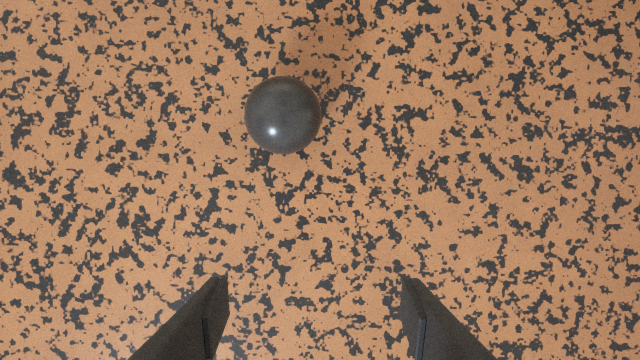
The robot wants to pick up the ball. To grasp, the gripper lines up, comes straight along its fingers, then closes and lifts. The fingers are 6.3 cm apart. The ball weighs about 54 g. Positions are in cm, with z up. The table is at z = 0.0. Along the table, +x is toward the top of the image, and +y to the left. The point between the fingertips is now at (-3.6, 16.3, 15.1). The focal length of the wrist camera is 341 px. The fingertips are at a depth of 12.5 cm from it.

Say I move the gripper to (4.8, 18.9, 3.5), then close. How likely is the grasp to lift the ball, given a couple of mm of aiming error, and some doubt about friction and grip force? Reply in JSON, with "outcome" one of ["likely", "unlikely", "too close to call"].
{"outcome": "likely"}

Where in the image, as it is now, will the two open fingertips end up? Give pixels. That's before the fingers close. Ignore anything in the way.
(232, 117) and (322, 118)

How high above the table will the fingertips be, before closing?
3.5 cm
